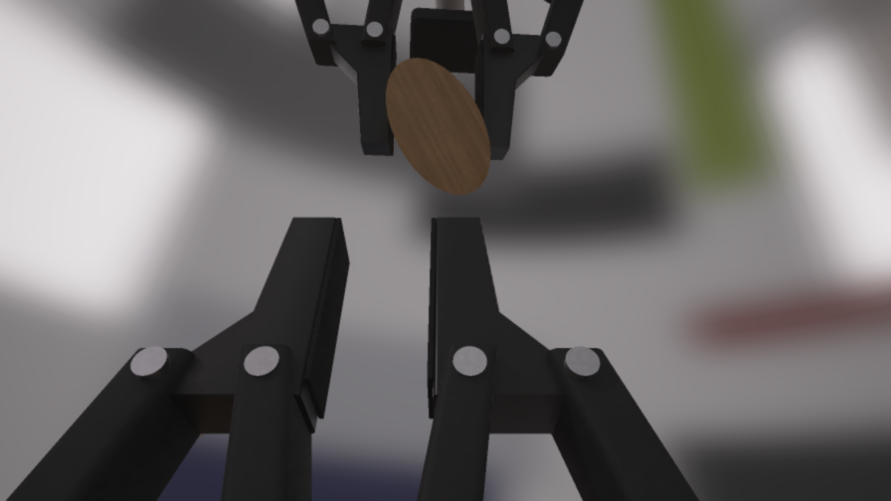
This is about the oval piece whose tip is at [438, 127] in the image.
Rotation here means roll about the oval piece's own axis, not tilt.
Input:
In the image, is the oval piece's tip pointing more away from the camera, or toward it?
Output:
toward
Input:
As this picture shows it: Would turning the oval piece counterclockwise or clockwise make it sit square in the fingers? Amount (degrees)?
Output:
clockwise, 32 degrees
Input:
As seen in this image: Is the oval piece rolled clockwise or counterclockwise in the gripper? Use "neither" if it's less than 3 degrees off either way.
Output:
counterclockwise
